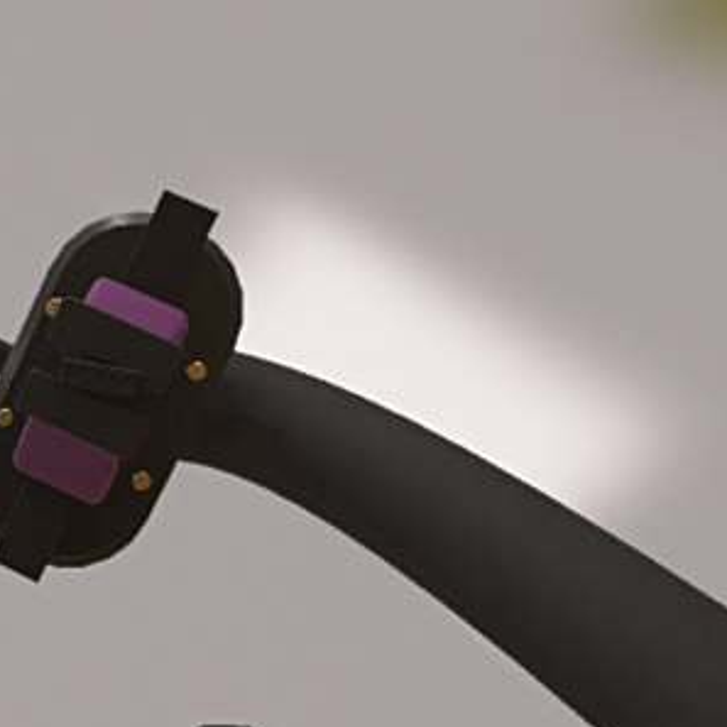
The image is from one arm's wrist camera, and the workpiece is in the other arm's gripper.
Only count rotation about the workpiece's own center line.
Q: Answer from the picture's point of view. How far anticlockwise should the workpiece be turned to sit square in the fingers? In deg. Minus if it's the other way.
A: -13.9

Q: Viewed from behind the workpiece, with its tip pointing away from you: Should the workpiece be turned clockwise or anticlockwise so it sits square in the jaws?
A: Anticlockwise

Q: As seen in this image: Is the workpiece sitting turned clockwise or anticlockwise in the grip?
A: Anticlockwise

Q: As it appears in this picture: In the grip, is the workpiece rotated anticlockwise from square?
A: Yes
